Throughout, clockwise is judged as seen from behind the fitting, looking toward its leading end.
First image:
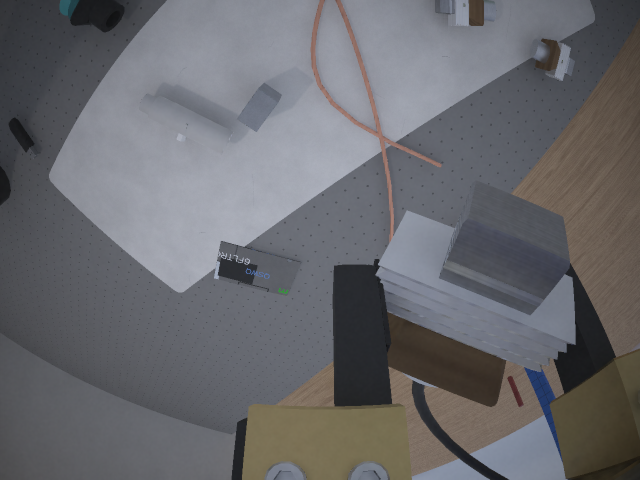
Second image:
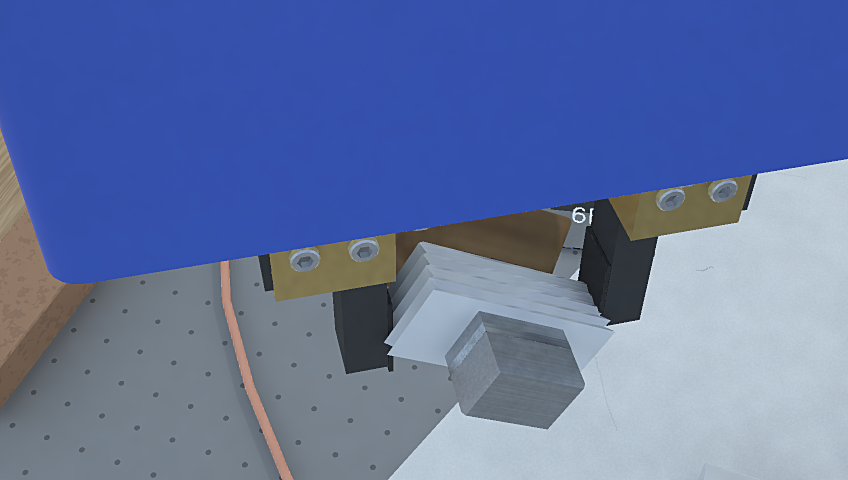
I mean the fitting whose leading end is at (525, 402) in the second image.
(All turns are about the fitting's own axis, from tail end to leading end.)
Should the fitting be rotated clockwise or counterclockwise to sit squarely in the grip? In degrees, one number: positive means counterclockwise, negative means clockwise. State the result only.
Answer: -29
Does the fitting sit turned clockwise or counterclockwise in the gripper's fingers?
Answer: Counterclockwise
